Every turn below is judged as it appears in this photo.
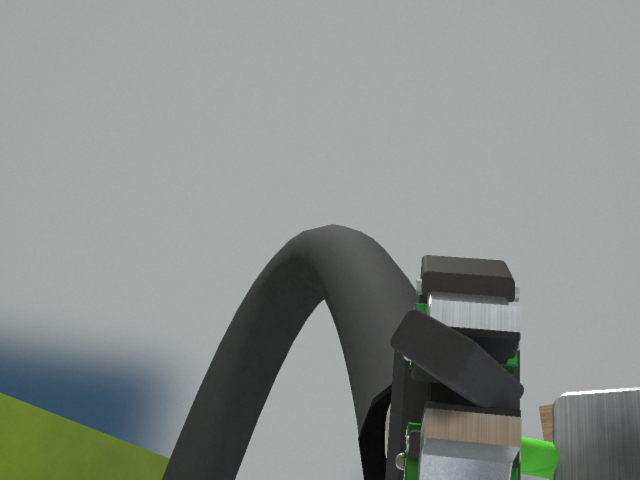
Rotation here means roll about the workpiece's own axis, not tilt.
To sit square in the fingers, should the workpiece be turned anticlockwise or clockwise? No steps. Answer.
anticlockwise
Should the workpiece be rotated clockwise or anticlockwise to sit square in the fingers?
anticlockwise
